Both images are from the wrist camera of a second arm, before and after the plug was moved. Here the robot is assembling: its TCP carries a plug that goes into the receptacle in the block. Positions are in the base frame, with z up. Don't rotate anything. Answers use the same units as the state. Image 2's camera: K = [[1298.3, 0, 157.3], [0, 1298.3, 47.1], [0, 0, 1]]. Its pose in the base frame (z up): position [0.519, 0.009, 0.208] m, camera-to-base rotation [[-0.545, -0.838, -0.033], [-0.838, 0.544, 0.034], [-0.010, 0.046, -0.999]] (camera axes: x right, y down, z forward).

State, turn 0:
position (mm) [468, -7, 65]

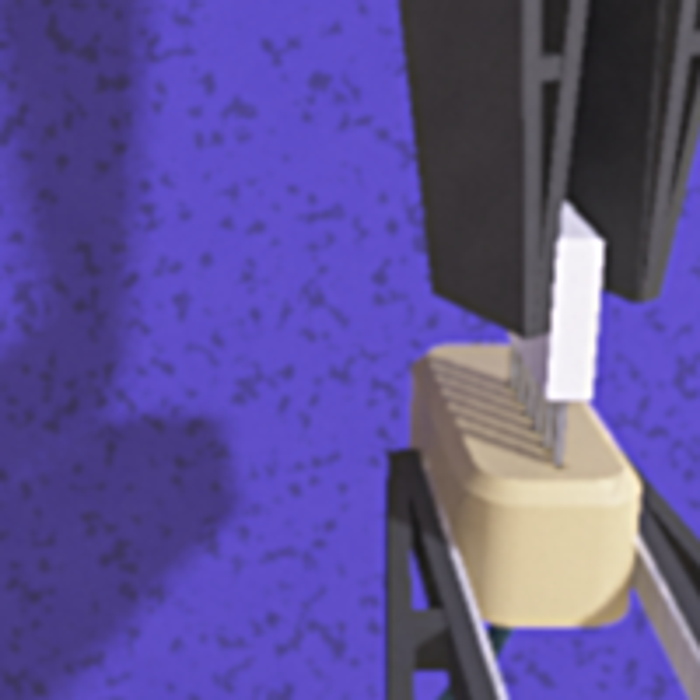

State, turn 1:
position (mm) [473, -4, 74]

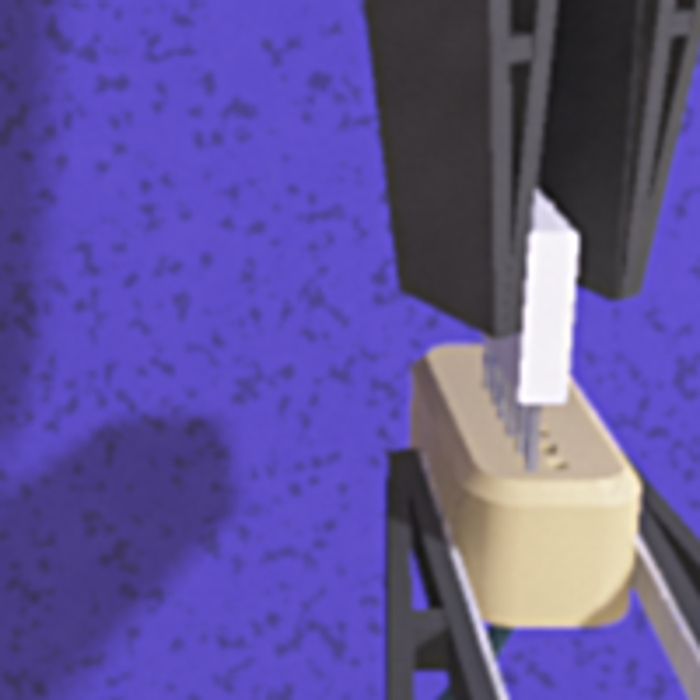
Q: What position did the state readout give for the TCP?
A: [473, -4, 74]
